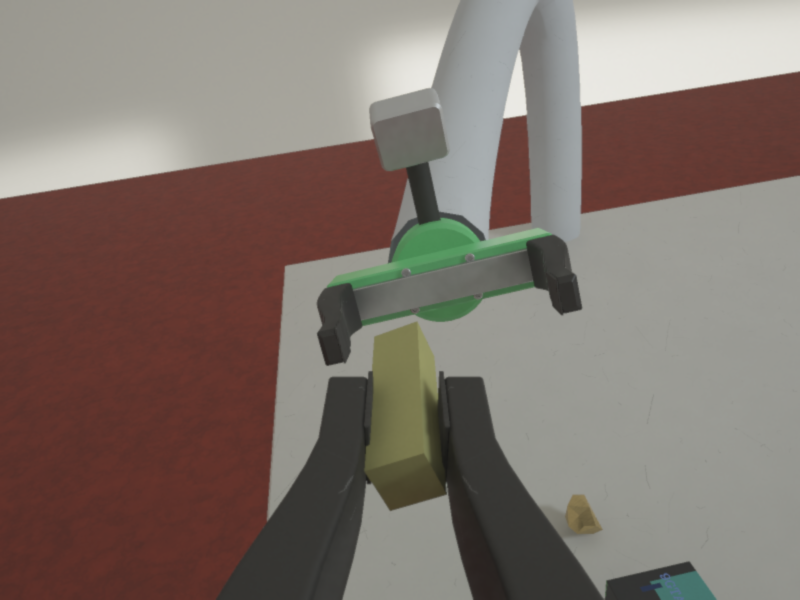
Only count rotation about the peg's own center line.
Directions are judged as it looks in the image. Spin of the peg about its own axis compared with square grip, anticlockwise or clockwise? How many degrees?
23° anticlockwise
